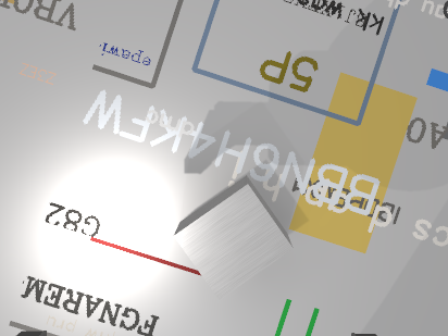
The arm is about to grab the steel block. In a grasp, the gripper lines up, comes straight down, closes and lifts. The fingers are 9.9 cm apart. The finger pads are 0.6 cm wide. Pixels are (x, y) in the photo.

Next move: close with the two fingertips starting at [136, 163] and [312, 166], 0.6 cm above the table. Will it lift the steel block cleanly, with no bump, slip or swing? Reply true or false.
false
